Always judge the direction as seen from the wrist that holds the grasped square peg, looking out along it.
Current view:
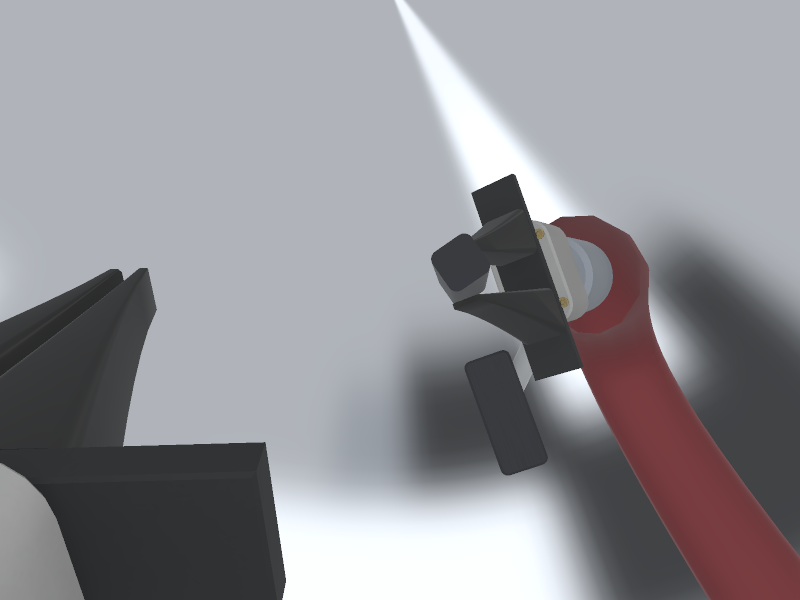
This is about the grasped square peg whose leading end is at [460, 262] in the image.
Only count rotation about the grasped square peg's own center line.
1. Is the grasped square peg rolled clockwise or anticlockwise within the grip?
Clockwise

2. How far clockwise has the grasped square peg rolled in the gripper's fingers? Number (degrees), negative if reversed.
17
